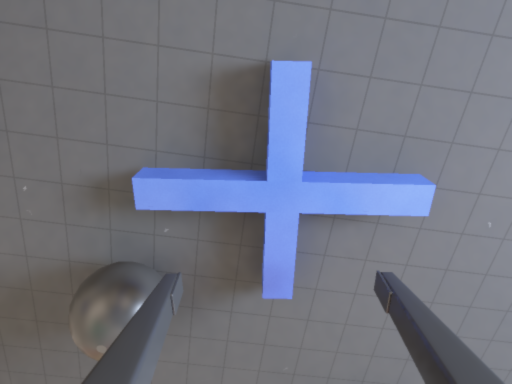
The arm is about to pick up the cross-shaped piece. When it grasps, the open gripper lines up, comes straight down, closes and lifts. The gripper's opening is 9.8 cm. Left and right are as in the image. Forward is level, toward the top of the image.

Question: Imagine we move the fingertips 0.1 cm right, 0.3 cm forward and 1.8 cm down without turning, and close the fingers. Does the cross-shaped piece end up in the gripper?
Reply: No.

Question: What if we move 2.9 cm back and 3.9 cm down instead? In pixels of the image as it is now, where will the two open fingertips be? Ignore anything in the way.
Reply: (198, 280) and (348, 279)

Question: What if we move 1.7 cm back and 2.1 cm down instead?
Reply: (192, 281) and (358, 280)

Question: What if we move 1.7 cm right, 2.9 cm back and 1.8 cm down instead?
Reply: (221, 302) and (386, 300)

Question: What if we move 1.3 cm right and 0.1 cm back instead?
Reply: (208, 283) and (400, 282)

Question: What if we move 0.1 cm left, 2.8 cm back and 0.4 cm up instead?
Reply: (182, 329) and (367, 328)

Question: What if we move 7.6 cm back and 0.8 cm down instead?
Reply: (195, 374) and (353, 373)

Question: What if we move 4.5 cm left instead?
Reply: (94, 281) and (286, 279)
